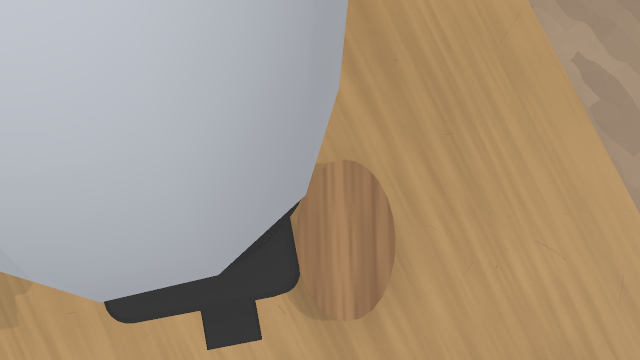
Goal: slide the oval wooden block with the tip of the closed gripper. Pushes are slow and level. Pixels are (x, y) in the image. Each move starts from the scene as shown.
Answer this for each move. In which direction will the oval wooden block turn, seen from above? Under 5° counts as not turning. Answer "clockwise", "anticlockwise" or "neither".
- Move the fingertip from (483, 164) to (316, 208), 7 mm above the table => anticlockwise
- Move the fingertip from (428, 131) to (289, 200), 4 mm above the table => anticlockwise
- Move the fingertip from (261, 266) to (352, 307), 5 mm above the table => anticlockwise
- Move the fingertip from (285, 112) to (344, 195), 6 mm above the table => clockwise
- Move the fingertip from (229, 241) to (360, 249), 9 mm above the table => anticlockwise
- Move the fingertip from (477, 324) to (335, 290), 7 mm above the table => clockwise
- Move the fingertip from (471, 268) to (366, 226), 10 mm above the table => anticlockwise
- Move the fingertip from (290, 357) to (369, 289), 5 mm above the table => anticlockwise
